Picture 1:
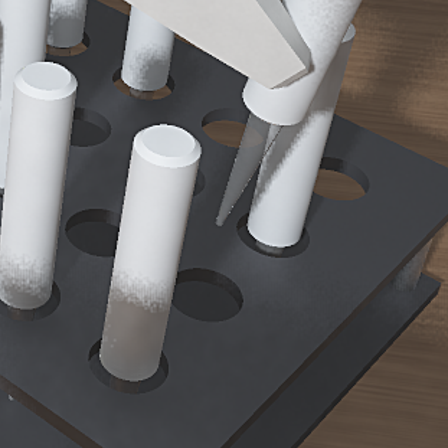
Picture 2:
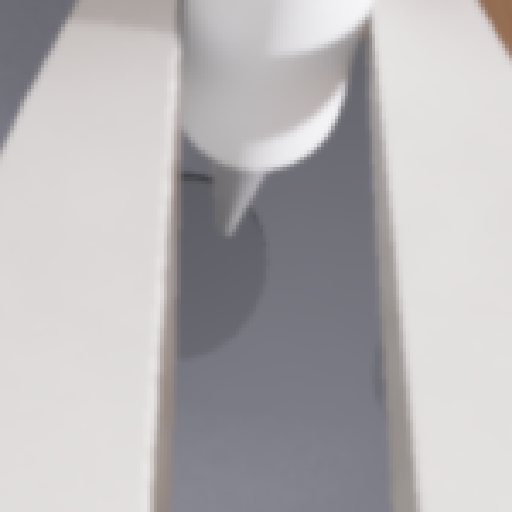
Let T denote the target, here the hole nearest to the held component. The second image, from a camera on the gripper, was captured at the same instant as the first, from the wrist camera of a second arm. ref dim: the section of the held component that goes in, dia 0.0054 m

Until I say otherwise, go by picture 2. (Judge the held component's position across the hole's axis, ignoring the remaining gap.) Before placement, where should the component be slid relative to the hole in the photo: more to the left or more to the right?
It should be slid more to the left.
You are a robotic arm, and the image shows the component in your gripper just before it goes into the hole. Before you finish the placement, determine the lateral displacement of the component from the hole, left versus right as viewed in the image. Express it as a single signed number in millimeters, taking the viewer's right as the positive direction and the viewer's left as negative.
+3.8 mm
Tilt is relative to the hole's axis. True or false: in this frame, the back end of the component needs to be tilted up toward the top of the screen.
False
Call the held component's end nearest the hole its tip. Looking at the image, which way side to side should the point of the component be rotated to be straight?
Right
